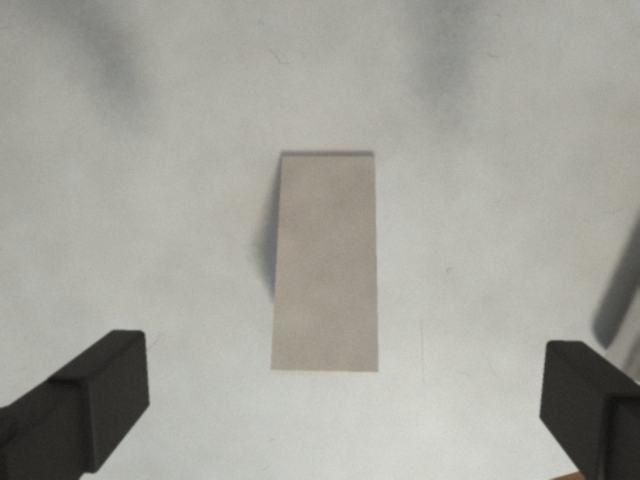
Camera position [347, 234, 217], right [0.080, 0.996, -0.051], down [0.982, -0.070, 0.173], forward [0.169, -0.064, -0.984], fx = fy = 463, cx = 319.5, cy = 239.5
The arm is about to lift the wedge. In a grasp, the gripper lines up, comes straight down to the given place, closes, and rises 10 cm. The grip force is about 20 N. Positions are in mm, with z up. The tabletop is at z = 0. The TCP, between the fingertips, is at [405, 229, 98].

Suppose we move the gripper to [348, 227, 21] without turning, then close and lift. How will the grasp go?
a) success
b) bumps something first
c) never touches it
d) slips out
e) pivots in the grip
c
